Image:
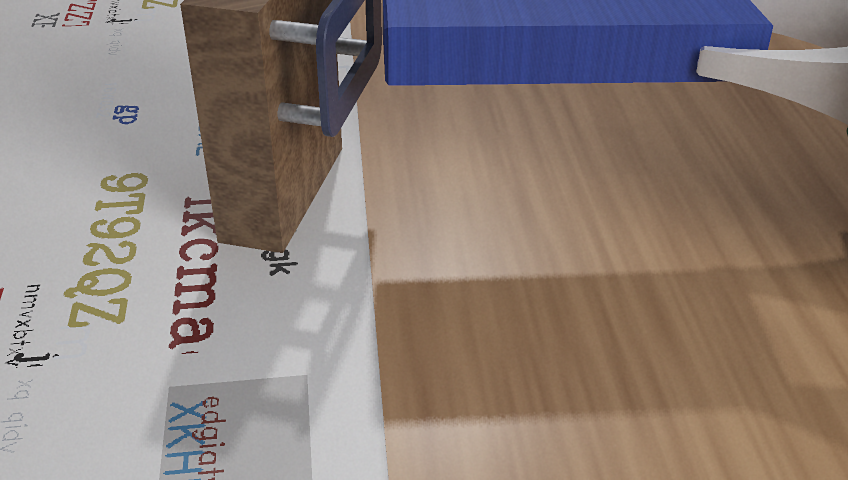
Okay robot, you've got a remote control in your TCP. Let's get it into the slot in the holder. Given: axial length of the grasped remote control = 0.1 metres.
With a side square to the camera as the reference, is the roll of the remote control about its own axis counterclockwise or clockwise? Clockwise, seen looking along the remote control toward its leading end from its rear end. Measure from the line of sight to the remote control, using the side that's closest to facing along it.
Counterclockwise
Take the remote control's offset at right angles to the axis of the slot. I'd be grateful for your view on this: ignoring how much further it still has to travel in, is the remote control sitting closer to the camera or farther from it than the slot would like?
closer
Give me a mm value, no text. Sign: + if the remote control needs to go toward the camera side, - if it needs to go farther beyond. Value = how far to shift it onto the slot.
-4
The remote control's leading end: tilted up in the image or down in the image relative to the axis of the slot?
Down
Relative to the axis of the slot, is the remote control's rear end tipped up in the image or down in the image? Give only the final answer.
Up
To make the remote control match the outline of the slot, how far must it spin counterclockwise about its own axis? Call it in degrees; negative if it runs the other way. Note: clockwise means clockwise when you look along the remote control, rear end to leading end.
+4
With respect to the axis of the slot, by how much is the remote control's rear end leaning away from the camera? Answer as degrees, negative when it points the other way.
+15
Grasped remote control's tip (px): (383, 31)
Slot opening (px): (356, 43)
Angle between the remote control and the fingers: 17 degrees
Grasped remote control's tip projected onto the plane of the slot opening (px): (353, 27)
